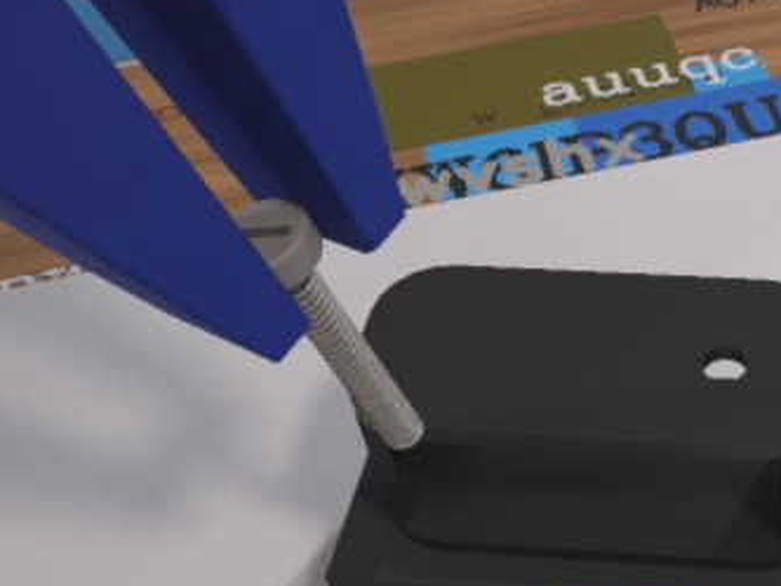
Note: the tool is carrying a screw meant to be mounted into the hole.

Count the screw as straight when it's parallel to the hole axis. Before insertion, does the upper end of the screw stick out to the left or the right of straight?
left
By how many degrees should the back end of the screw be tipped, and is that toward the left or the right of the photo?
10°, toward the right.
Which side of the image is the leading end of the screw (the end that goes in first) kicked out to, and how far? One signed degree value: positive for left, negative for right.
-10°
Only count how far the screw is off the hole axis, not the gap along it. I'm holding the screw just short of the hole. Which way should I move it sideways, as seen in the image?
Right.
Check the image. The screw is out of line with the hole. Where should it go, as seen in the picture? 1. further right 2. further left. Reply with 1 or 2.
1
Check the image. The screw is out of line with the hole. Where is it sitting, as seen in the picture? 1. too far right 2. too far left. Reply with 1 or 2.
2
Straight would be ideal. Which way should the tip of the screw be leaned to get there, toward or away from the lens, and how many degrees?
Toward the lens, 7°
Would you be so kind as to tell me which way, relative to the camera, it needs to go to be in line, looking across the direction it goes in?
Away from the camera
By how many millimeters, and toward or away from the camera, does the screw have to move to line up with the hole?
3.8 mm away from the camera.
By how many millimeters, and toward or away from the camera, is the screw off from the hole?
3.8 mm toward the camera.
